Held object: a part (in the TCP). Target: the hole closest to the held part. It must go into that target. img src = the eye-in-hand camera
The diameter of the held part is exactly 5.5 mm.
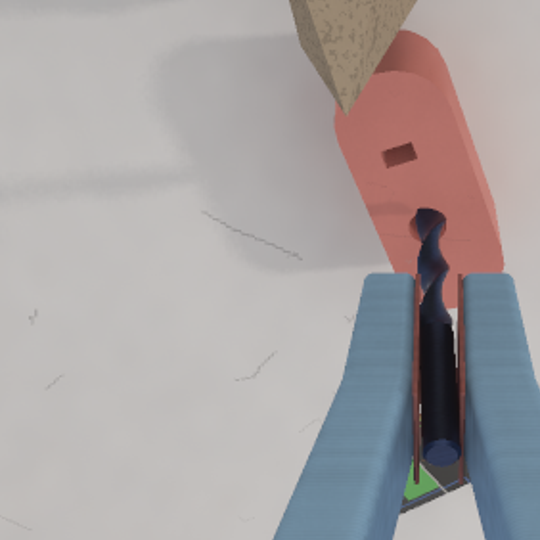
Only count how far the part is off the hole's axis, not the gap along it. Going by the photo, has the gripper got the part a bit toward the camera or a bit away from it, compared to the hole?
A bit toward the camera, 4.5 mm.

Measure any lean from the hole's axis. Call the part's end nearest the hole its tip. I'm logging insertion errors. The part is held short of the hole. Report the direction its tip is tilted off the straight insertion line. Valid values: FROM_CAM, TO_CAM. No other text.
TO_CAM

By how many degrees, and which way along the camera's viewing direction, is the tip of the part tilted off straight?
2° toward the camera

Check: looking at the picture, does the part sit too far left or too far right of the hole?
Too far right
